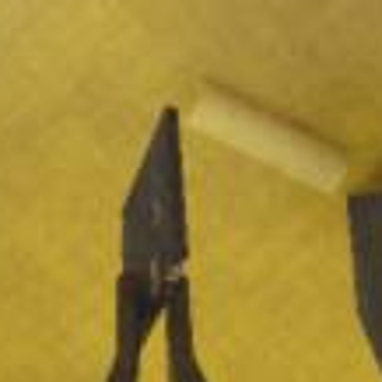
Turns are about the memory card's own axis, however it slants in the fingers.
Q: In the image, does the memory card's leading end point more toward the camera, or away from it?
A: Away
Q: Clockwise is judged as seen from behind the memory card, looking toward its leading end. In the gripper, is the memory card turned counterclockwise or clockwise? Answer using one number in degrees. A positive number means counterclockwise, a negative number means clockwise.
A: -15
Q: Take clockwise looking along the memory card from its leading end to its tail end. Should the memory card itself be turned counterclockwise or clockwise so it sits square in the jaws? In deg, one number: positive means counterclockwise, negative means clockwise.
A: -15
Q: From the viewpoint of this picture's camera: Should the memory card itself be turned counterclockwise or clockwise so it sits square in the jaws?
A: Counterclockwise
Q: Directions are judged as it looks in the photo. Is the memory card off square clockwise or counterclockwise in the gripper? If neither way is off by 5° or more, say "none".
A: Clockwise
